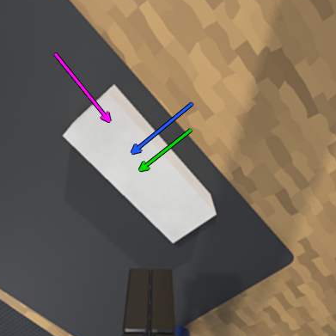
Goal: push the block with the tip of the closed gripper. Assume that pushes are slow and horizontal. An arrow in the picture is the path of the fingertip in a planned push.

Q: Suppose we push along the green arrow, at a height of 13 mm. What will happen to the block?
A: It slides along with almost no turn.
